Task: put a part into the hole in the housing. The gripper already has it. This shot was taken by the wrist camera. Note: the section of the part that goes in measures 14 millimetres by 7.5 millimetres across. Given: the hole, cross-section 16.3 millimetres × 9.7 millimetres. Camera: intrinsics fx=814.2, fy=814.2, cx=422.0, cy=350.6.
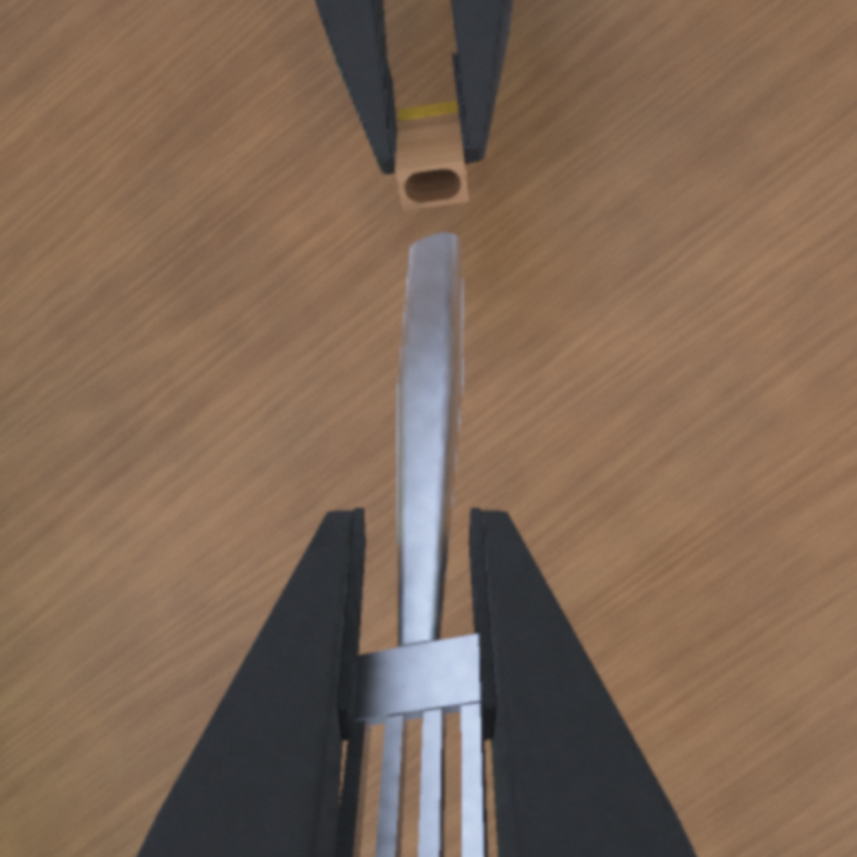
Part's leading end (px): (436, 241)
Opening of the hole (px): (432, 186)
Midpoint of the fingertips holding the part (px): (417, 524)
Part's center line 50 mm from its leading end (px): (431, 353)
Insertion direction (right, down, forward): [0.00, -0.61, 0.79]
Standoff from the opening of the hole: 24.2 mm
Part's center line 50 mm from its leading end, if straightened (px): (439, 357)
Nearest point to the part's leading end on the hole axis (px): (433, 227)
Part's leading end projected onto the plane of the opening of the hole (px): (434, 199)
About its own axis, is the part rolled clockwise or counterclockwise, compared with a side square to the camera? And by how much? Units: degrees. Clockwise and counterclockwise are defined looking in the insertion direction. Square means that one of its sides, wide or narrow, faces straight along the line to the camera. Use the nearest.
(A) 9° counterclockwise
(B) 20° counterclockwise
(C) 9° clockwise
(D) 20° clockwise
B
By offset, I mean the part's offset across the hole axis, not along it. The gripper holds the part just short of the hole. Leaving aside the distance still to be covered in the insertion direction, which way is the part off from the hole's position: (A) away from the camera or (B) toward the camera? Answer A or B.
A
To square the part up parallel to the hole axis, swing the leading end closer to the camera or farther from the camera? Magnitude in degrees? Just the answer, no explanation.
Closer, 1°
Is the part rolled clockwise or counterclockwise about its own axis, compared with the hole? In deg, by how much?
Counterclockwise, 10°
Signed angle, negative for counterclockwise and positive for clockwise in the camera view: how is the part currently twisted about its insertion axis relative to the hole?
-10°
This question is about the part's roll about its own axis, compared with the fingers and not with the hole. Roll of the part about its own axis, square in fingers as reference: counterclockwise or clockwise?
Counterclockwise
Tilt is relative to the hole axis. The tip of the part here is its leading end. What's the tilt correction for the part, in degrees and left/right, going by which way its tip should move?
2° left
